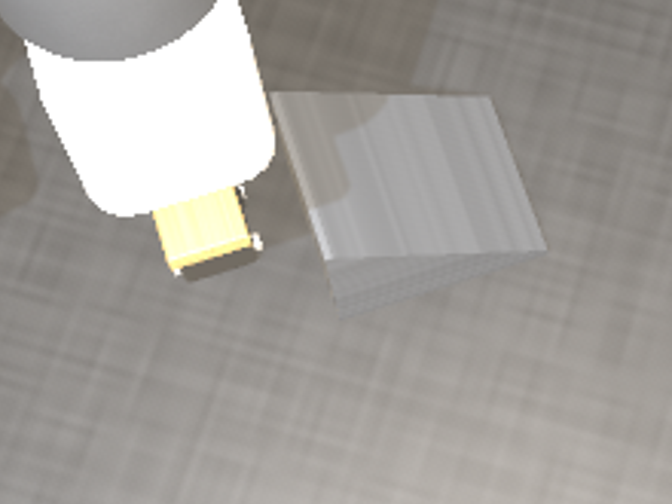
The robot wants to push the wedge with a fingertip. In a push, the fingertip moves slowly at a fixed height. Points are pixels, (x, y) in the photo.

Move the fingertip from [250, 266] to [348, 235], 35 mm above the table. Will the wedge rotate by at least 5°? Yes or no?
Yes
